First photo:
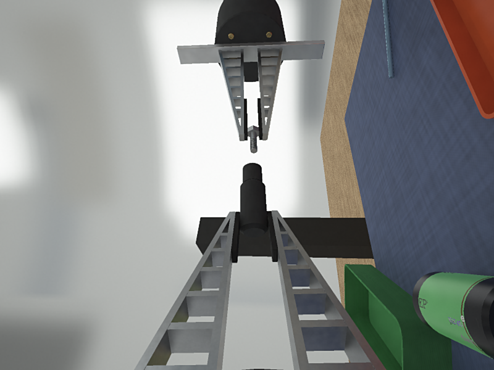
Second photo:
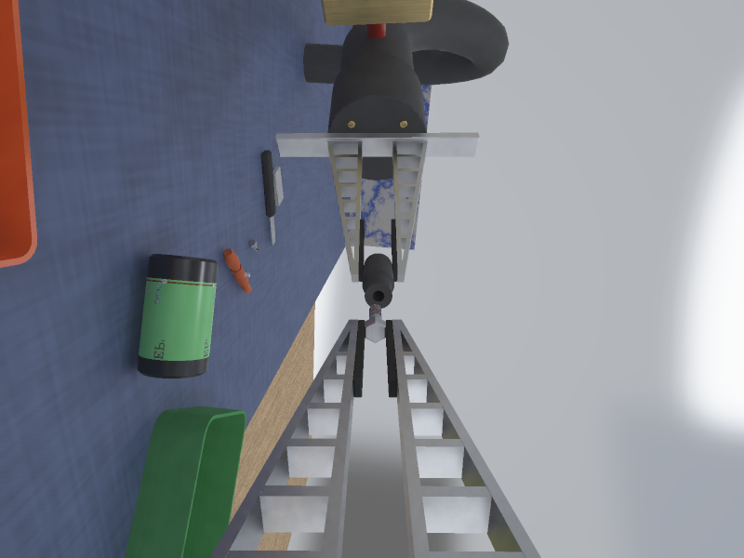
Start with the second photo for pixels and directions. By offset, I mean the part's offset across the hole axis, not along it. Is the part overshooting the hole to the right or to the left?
left
